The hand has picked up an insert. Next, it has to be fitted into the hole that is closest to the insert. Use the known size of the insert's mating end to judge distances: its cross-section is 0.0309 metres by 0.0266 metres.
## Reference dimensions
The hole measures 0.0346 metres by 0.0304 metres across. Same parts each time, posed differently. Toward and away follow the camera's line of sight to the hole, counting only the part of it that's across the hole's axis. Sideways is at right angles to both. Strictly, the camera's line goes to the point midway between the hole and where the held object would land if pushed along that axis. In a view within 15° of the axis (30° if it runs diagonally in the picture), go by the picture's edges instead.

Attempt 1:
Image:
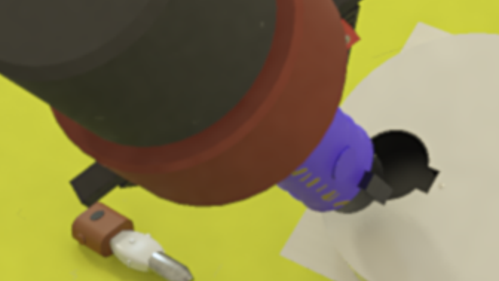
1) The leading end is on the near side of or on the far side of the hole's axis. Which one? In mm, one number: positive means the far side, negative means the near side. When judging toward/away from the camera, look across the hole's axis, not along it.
-2.7

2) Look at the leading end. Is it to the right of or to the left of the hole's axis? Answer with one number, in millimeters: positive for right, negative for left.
-16.3

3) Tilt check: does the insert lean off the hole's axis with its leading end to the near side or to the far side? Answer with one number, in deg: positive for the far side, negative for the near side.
+5

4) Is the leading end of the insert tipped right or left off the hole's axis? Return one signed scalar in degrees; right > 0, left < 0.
+8

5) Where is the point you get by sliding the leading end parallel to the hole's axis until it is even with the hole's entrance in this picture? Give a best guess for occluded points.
x=358, y=191

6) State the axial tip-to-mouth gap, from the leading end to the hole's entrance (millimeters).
9.8

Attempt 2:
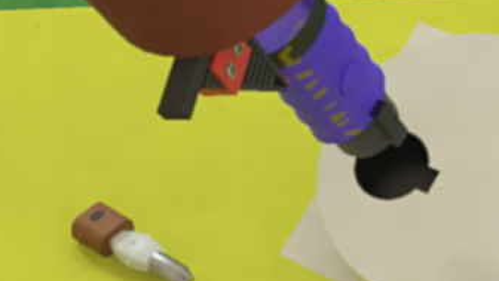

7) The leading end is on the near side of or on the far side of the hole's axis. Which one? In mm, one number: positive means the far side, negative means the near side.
+2.5

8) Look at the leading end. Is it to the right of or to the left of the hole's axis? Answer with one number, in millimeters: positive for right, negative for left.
-0.8

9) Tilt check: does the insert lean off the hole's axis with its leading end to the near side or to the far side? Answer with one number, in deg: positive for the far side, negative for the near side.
-8

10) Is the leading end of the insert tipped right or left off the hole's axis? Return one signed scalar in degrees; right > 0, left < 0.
+6

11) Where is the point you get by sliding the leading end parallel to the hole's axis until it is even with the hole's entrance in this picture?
x=386, y=160

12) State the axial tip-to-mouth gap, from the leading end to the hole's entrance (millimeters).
28.9

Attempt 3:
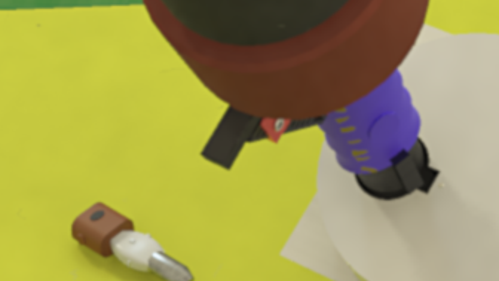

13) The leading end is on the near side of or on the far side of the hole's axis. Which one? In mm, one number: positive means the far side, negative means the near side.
-0.5

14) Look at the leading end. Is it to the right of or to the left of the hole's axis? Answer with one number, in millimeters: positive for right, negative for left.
0.0

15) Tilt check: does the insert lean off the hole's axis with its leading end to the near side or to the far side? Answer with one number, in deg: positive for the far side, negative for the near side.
-6

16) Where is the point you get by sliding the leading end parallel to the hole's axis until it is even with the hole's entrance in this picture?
x=392, y=165

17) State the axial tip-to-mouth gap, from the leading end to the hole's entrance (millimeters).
1.6

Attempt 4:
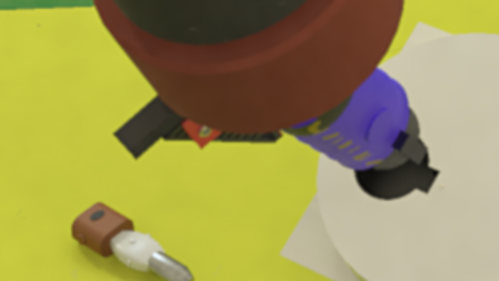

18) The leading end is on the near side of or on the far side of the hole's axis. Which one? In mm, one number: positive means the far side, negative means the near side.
-6.2

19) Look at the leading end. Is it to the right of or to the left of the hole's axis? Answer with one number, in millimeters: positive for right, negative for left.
+4.0

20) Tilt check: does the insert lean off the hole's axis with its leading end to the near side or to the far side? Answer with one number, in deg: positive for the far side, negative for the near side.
+8

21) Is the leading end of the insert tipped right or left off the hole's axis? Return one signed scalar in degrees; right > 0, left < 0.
+11

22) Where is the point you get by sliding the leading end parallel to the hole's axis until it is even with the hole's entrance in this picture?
x=407, y=171

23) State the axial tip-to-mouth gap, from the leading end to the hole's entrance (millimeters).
32.2

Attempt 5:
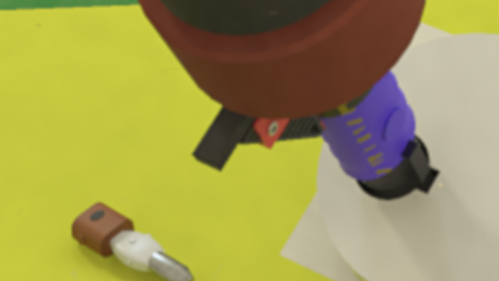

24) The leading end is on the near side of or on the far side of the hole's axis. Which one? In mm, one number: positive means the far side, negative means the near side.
0.0

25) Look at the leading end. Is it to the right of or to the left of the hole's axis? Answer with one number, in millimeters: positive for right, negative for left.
0.0

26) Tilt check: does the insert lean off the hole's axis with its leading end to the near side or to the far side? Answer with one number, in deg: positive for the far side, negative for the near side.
0

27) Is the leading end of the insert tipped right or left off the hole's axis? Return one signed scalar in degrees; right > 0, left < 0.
0

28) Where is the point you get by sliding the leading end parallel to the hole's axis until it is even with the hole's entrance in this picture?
x=391, y=164

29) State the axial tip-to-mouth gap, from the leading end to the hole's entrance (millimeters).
4.3

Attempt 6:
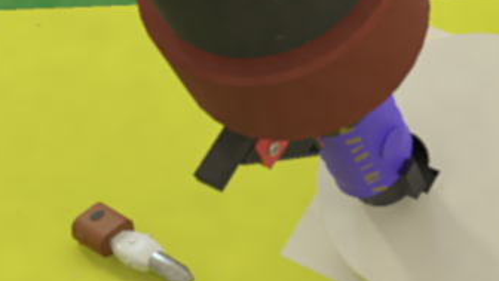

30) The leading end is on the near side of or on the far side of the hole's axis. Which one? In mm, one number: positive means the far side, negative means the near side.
-3.7

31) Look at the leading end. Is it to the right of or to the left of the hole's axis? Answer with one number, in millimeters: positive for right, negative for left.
-5.0

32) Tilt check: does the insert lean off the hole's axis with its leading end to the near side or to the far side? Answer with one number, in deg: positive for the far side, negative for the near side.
+1

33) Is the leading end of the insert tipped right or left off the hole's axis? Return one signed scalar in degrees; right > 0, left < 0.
-1

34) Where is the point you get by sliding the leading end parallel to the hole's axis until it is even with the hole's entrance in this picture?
x=384, y=178

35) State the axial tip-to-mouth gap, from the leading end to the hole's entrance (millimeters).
1.7

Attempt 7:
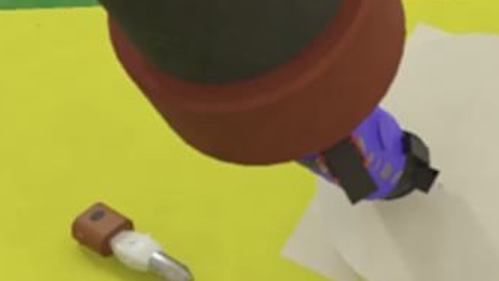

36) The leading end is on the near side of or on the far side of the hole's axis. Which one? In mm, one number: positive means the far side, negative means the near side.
-2.4

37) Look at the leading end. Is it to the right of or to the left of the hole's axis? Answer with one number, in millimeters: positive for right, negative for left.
-1.3

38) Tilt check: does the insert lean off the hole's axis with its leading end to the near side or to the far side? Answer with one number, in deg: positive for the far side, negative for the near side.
+7

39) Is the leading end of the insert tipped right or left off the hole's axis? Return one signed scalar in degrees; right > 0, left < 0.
+11

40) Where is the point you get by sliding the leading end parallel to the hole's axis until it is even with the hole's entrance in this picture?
x=391, y=170

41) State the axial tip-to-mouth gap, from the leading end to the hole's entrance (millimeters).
5.5
